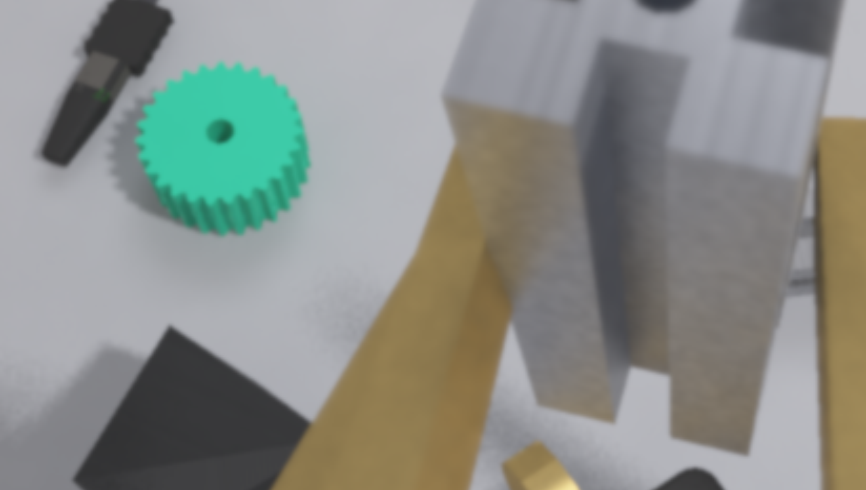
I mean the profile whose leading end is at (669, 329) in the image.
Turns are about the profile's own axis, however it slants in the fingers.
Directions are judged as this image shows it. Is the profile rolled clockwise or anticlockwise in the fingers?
clockwise

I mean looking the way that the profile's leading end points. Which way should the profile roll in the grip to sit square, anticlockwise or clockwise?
anticlockwise

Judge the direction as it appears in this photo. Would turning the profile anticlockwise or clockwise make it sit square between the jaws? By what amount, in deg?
anticlockwise, 12°
